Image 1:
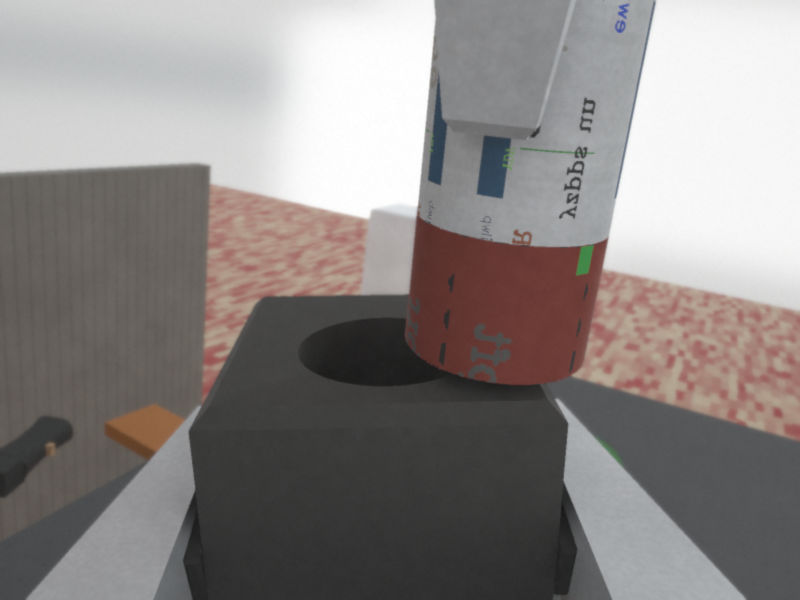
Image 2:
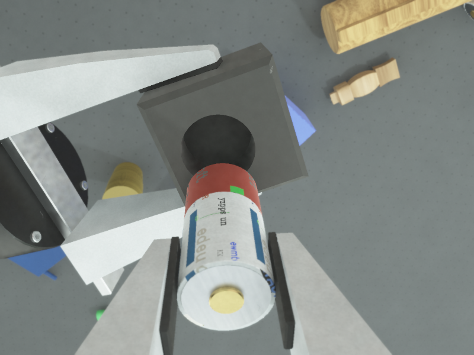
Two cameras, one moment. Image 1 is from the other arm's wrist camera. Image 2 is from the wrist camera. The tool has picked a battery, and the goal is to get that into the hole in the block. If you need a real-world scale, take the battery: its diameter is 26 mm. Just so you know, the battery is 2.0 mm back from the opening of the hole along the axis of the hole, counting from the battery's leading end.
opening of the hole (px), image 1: [385, 347]
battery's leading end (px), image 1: [493, 344]
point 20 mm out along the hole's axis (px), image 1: [384, 218]
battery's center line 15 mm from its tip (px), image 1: [507, 246]
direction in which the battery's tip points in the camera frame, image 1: [-0.08, 0.93, 0.35]
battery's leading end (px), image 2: [222, 193]
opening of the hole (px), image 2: [218, 150]
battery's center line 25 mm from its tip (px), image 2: [224, 237]
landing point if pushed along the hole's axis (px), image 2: [222, 191]
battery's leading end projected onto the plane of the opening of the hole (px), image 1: [492, 357]

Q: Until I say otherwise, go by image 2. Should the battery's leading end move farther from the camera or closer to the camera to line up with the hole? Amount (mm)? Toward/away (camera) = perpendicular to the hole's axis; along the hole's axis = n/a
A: 16.2 mm closer

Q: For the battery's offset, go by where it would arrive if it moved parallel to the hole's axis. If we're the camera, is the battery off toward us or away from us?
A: away from us

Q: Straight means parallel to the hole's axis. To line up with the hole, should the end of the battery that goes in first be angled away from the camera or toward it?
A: away

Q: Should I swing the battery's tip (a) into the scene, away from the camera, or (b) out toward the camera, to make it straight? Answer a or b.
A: a
